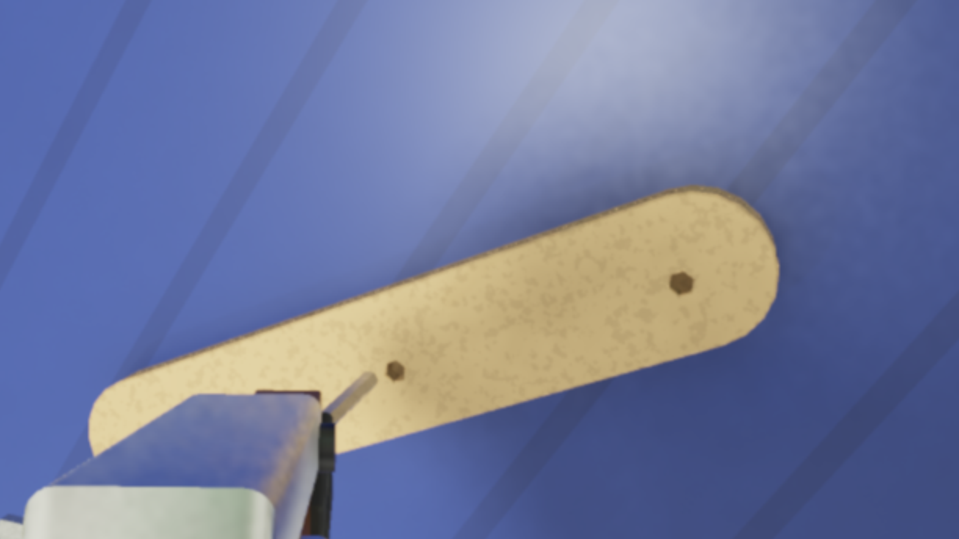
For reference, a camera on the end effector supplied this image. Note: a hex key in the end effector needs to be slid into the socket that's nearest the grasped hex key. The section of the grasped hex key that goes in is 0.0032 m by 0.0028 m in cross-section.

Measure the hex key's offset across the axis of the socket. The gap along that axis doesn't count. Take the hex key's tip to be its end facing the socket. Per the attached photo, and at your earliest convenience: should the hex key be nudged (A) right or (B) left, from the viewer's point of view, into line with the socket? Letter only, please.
A
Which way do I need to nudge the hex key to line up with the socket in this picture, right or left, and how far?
Right, 1.0 mm
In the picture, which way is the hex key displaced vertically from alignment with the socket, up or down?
Up
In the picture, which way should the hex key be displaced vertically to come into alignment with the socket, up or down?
Down
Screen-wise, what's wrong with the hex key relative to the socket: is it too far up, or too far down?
It's too far up on the screen.
